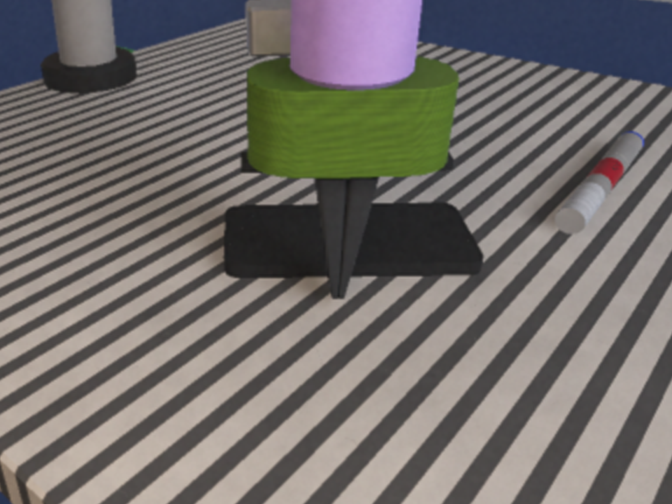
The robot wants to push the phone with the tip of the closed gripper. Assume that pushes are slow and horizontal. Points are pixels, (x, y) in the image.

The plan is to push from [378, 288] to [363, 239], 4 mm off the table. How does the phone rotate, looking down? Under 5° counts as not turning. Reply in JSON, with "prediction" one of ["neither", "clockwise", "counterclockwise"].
{"prediction": "counterclockwise"}
